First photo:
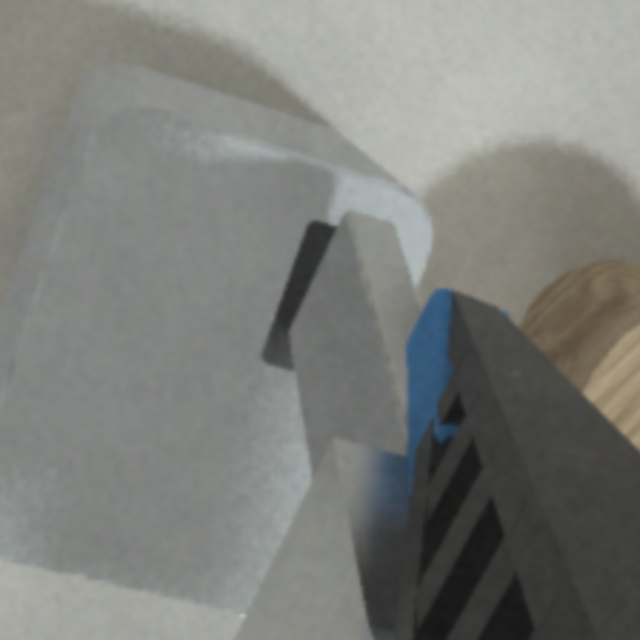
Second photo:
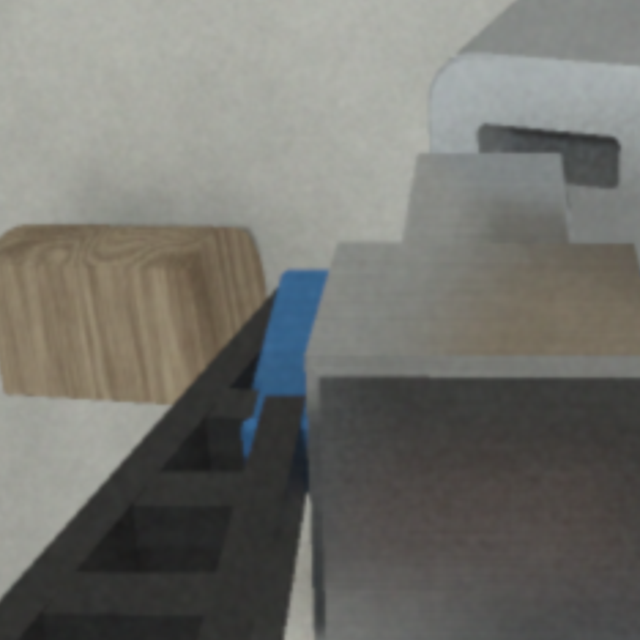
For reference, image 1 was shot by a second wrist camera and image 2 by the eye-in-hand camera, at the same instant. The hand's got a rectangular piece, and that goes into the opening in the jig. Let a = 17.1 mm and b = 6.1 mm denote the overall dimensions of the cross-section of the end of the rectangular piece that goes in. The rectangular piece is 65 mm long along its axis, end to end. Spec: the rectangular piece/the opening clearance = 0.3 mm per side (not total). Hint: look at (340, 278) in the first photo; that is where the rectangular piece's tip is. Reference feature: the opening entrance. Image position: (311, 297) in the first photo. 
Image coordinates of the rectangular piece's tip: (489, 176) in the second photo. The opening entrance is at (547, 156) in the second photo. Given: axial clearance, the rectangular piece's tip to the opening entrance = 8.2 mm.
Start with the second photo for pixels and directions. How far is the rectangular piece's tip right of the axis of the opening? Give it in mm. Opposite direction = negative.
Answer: -4.9
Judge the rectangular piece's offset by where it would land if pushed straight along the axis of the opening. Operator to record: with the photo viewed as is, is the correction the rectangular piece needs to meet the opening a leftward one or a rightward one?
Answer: Rightward
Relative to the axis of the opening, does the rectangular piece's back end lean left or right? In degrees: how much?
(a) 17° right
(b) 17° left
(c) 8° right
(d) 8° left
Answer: a
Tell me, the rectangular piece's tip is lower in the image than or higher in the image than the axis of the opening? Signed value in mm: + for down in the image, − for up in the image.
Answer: 0.0
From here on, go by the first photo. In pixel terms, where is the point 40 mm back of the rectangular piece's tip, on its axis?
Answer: (400, 535)
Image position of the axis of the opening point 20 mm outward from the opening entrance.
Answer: (348, 354)
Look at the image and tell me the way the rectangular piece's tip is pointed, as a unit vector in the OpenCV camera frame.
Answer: [-0.14, -0.40, 0.90]
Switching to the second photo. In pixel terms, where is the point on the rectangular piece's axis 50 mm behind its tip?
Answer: (485, 405)
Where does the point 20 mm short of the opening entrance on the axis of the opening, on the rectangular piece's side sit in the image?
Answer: (500, 222)
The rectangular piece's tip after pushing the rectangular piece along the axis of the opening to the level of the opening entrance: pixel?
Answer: (509, 151)
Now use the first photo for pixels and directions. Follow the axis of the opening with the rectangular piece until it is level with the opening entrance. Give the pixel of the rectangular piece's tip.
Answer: (325, 258)
